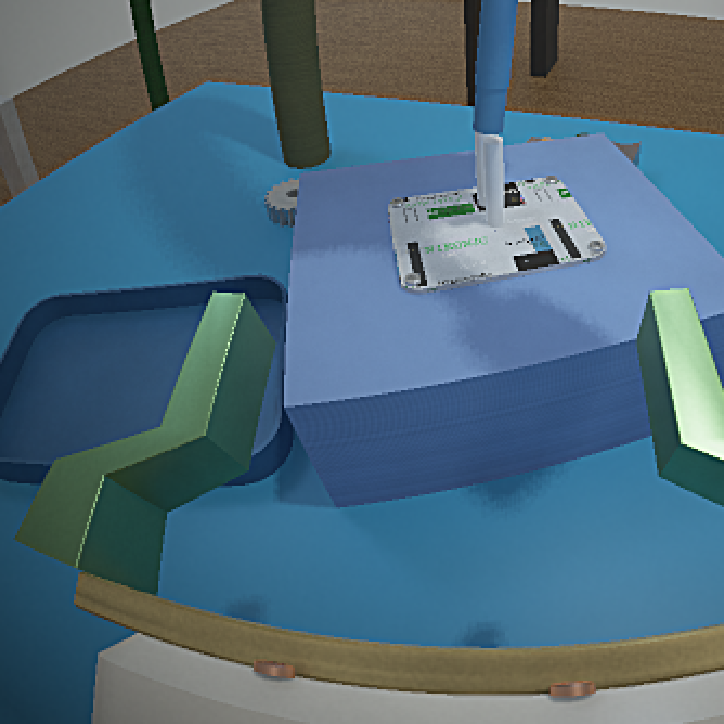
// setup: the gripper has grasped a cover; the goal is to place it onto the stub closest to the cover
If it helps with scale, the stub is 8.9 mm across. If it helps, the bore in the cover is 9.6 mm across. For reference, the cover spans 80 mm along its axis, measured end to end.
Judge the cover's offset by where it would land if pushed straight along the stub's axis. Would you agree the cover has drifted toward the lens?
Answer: Yes
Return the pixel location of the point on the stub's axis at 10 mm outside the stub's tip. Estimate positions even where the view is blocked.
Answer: (492, 118)
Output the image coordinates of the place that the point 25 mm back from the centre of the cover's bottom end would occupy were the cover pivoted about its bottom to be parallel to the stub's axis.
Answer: (486, 74)
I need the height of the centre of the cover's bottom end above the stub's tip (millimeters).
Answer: 6.4
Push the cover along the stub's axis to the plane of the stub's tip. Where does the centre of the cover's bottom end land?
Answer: (488, 143)
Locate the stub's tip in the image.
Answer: (492, 139)
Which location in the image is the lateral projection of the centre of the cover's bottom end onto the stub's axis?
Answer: (492, 126)
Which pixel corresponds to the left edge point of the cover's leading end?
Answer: (472, 128)
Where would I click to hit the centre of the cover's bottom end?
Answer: (487, 129)
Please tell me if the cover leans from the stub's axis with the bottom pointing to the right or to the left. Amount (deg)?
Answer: 6.2° left
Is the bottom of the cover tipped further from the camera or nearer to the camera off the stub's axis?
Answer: Nearer
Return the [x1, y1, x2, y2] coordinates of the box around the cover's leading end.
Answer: [472, 125, 503, 134]
